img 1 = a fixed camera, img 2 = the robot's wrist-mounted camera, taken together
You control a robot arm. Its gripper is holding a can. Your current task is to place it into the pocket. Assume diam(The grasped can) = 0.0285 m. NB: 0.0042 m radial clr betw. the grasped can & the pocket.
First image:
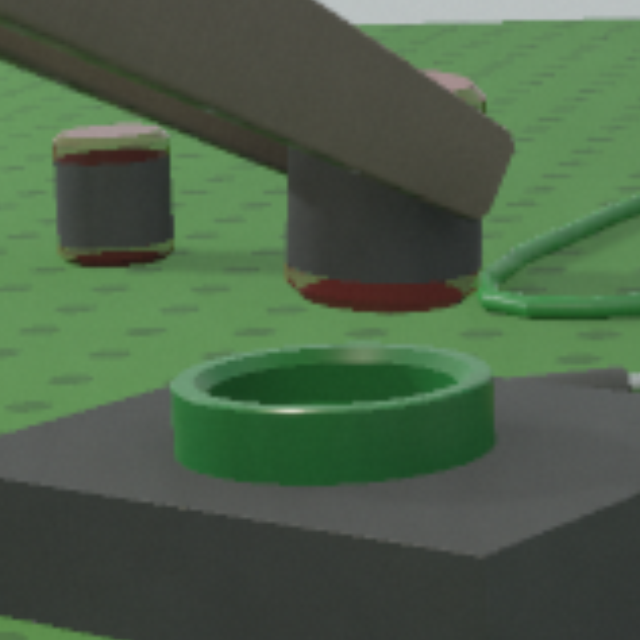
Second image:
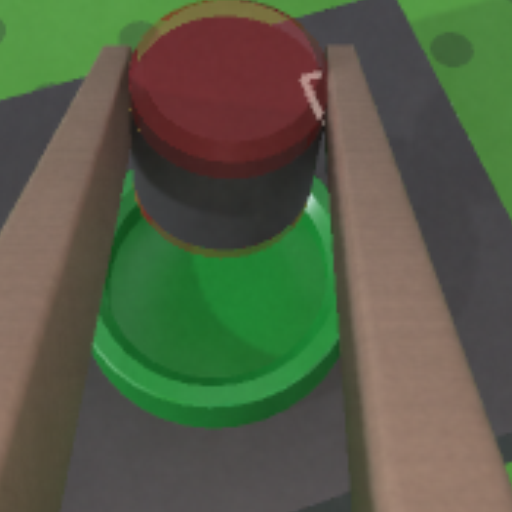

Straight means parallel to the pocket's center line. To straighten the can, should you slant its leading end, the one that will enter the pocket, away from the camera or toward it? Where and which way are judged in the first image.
toward

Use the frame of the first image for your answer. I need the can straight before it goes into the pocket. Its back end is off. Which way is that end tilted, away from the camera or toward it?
Toward the camera.

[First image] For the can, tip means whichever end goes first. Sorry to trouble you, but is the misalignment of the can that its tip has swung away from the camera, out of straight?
Yes

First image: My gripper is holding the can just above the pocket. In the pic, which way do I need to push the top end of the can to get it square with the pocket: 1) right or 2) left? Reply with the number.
2

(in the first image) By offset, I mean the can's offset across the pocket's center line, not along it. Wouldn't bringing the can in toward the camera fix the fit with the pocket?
Yes

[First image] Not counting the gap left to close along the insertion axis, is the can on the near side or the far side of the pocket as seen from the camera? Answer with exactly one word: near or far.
far

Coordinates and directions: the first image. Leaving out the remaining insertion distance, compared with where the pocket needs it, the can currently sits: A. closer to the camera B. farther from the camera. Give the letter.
B

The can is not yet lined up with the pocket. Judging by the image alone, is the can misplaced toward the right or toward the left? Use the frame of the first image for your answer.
Toward the right

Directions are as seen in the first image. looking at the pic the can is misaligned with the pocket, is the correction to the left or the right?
to the left

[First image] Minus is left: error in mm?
8.0 mm
